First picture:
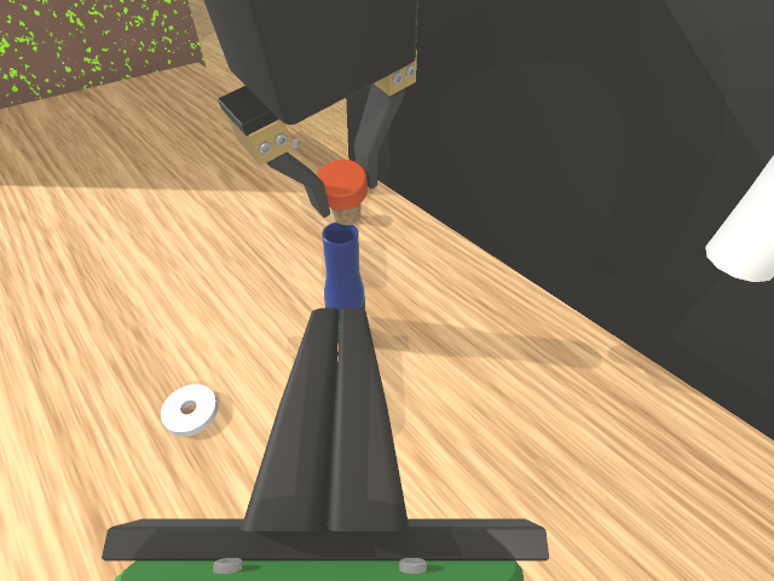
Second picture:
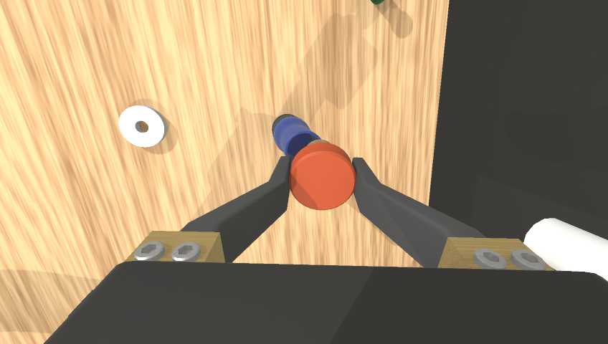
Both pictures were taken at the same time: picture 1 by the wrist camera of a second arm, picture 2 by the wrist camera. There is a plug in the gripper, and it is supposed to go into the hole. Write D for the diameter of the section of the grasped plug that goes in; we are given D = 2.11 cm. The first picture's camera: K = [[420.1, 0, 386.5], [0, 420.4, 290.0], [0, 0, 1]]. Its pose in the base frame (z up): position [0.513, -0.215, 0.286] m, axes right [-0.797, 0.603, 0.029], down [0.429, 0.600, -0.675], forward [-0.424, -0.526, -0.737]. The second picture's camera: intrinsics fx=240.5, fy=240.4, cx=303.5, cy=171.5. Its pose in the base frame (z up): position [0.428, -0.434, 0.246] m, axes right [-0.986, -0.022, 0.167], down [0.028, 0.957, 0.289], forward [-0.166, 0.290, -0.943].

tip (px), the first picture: (347, 214)
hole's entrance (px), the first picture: (340, 232)
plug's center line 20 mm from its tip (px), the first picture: (343, 193)
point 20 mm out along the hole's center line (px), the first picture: (338, 207)
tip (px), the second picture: (319, 154)
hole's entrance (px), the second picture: (305, 150)
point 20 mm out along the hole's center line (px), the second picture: (311, 158)
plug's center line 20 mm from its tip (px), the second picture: (321, 169)
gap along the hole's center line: 11.8 mm
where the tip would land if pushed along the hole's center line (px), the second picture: (315, 150)
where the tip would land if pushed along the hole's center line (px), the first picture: (348, 228)

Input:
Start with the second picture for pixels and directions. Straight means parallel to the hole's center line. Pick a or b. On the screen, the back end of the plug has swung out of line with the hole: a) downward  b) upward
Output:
a

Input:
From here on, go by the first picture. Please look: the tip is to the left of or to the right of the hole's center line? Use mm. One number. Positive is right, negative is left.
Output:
+5.3
